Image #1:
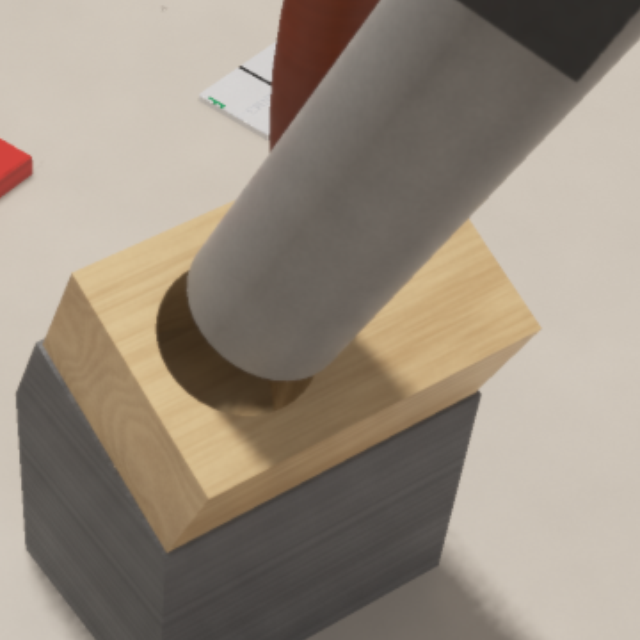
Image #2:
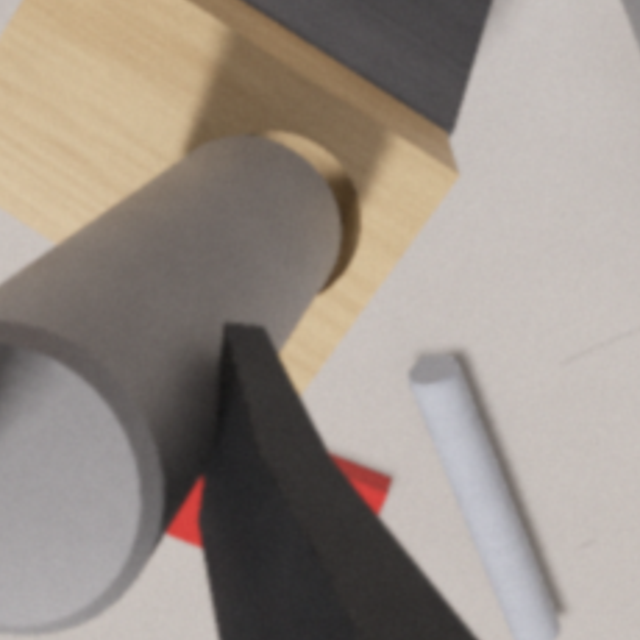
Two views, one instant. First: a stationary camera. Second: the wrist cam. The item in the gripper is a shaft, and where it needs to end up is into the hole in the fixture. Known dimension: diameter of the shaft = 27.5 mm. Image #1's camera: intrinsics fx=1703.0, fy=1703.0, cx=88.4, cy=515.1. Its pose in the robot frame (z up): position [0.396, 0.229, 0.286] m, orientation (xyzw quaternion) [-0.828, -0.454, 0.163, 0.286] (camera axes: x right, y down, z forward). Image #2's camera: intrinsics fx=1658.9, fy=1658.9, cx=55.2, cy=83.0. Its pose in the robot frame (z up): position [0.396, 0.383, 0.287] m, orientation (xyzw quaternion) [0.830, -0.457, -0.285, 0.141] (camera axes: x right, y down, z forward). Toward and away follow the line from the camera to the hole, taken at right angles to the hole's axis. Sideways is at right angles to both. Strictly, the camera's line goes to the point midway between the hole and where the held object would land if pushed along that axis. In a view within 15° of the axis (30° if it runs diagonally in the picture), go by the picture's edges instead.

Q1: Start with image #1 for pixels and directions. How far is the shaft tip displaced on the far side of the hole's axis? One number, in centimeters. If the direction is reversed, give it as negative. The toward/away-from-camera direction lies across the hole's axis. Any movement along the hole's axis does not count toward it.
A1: 0.29
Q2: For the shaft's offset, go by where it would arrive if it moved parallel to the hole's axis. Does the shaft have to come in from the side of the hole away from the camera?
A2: Yes
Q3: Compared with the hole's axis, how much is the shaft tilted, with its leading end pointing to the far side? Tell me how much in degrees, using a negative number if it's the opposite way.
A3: -9
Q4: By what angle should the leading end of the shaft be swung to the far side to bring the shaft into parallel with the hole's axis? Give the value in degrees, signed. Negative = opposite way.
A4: 9
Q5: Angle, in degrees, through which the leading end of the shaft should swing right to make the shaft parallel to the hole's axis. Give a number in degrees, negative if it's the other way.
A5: 4
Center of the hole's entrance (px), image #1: (238, 336)
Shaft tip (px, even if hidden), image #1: (263, 308)
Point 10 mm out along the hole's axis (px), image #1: (256, 309)
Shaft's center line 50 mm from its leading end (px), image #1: (418, 122)
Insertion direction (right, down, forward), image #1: [-0.19, 0.32, 0.93]
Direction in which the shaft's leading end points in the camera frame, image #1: [-0.33, 0.39, 0.86]
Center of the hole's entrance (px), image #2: (268, 220)
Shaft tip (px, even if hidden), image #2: (248, 226)
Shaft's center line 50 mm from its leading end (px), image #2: (169, 307)
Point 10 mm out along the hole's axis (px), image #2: (266, 240)
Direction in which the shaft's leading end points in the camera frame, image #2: [0.30, -0.11, 0.95]
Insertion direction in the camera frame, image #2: [0.16, -0.20, 0.97]
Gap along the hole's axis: 0.67 cm
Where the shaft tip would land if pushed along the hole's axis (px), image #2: (250, 213)
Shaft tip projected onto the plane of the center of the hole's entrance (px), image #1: (251, 326)
